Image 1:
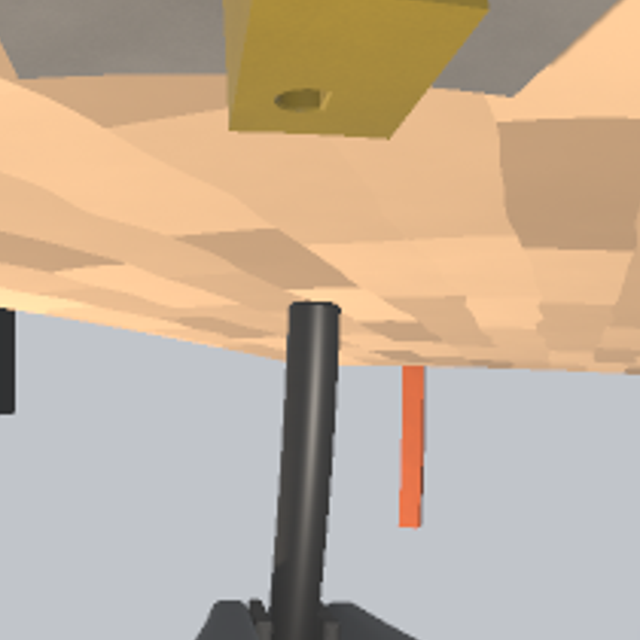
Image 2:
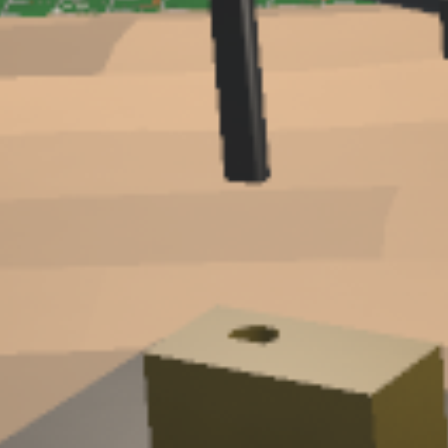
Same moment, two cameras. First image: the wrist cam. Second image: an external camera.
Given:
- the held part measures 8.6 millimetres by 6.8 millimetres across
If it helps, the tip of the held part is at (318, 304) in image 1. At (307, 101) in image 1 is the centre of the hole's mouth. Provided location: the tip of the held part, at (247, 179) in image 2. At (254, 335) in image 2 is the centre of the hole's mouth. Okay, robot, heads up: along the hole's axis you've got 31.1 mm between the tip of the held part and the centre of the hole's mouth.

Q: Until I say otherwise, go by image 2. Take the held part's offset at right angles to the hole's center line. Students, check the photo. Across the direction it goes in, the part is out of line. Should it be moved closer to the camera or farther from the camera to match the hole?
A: Farther
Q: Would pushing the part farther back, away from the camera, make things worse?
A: No
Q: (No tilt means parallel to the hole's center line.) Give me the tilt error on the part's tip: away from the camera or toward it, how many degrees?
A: Toward the camera, 3°
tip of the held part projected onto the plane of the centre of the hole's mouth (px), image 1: (311, 97)
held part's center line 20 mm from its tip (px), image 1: (311, 446)
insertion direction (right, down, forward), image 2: [0.10, 0.99, 0.13]
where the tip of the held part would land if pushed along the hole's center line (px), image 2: (260, 337)
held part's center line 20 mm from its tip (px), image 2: (238, 76)
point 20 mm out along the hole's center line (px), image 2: (245, 234)
